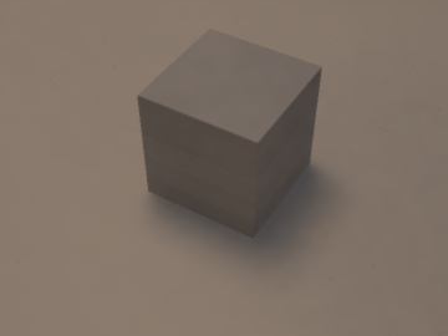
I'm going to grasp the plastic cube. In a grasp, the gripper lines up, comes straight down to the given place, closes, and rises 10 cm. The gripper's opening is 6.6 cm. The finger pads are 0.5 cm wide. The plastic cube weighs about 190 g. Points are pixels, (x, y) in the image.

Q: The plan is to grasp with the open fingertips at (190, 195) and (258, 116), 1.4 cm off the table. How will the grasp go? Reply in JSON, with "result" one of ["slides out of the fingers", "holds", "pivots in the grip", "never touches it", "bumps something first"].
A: {"result": "holds"}
